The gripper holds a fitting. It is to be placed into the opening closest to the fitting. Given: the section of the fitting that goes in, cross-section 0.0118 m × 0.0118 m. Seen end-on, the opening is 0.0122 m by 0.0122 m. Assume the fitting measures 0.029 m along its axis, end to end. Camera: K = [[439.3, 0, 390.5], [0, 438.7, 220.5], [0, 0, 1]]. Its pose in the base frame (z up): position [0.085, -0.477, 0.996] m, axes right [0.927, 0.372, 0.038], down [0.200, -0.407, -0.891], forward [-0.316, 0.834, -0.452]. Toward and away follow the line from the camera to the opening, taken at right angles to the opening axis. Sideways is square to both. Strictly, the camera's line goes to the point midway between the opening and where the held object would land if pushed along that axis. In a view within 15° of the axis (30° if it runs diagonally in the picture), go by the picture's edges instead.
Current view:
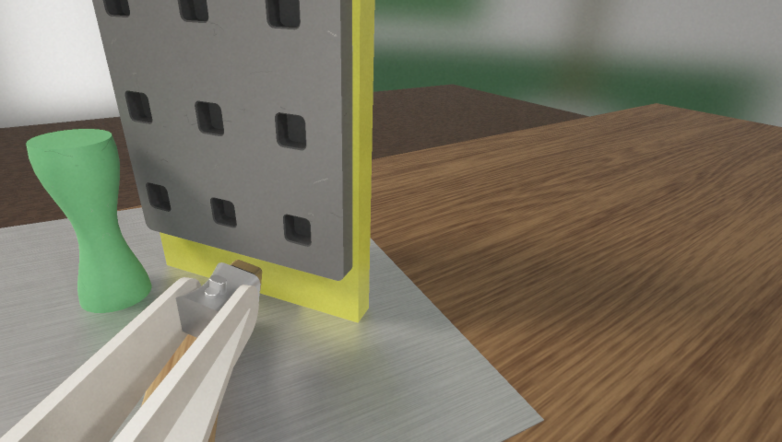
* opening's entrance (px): [297, 230]
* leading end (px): [248, 275]
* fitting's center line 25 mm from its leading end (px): [206, 314]
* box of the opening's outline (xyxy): [283, 214, 310, 246]
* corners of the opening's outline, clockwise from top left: [283, 214], [309, 220], [310, 246], [285, 240]
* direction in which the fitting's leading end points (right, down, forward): [0.29, -0.42, 0.86]
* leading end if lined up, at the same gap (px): [259, 259]
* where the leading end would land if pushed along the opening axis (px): [286, 245]
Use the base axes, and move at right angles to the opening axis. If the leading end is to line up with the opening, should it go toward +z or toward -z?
+z
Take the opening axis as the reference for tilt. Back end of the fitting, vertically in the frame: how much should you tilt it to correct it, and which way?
4°, up
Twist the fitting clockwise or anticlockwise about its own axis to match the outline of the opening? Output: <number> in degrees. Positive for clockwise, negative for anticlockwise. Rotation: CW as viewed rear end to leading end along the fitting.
-10
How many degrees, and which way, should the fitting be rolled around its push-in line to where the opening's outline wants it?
10° counterclockwise.
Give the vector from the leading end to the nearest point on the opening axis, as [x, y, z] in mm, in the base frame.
[6.1, 0.0, 8.7]
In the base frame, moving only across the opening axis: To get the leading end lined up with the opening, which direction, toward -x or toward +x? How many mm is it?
+x, 6.1 mm
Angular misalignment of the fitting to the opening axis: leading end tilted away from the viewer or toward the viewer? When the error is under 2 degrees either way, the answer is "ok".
away
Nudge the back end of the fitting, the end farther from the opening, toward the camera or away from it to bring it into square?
Away from it
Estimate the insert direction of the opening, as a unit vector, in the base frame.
[0.00, 1.00, 0.00]
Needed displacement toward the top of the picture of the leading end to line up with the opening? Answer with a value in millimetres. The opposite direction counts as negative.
2.1
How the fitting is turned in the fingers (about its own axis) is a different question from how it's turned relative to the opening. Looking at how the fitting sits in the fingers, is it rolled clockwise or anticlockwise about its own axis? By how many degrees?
clockwise, 9 degrees
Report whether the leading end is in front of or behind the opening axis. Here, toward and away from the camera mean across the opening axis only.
behind
